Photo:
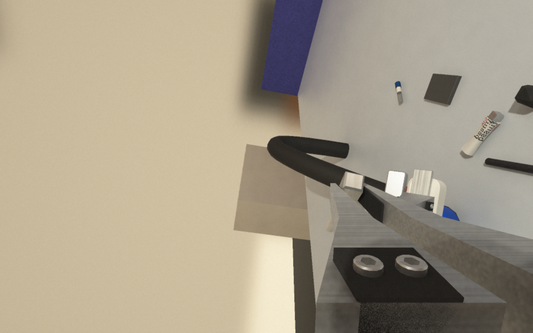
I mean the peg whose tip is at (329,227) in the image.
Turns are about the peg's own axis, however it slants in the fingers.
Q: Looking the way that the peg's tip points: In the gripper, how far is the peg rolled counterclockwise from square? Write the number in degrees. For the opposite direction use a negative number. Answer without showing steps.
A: -15
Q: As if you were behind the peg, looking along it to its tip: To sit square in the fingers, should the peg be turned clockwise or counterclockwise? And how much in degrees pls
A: Counterclockwise, 15 degrees
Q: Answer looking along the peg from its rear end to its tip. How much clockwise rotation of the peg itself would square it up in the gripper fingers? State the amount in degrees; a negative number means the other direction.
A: -15
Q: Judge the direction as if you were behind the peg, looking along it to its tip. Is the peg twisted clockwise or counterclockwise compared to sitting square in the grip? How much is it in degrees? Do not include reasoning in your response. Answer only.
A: Clockwise, 15 degrees
